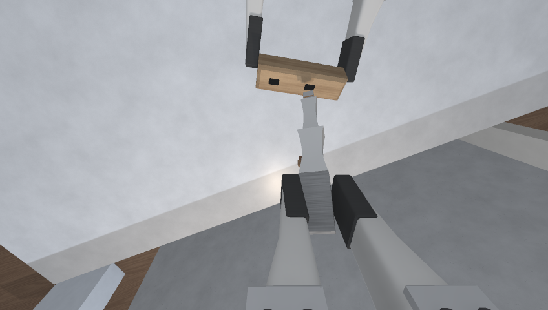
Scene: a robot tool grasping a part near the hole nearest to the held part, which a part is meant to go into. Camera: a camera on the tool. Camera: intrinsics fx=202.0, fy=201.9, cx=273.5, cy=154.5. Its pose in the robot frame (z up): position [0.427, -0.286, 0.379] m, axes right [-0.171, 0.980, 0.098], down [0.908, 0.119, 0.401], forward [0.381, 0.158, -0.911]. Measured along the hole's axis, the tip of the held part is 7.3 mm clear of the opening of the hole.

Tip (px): x=308, y=93
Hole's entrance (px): x=309, y=87
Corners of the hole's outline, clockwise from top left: x=305, y=83, x=315, y=85, x=313, y=91, x=303, y=89
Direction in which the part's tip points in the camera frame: [0.03, -0.88, 0.47]
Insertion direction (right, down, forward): [-0.01, -0.78, 0.63]
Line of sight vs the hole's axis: 34 degrees
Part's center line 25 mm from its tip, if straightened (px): x=313, y=120
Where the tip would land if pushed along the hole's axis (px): x=307, y=86
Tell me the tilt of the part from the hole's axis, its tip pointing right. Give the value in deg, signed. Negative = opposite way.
5
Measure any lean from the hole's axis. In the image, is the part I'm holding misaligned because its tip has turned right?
Yes
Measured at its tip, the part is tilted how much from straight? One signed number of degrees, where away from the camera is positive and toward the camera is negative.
-10°
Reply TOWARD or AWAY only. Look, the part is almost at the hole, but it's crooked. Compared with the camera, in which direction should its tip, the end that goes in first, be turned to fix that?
AWAY
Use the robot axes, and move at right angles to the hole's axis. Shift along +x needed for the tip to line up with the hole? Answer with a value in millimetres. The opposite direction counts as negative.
0.1
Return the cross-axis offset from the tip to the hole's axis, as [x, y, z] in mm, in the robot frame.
[0.1, 1.6, -0.1]
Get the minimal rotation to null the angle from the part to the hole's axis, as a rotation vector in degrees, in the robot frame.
[0, -11, 0]
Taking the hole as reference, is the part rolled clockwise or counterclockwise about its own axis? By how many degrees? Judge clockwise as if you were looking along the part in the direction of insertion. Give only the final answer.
27 degrees counterclockwise
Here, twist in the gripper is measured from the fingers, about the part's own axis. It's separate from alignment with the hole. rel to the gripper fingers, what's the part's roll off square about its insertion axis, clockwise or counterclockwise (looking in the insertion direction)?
counterclockwise
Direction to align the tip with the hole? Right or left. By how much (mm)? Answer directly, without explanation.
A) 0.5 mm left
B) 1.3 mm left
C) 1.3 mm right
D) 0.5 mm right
C
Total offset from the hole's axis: 1.6 mm
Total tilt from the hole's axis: 11 degrees
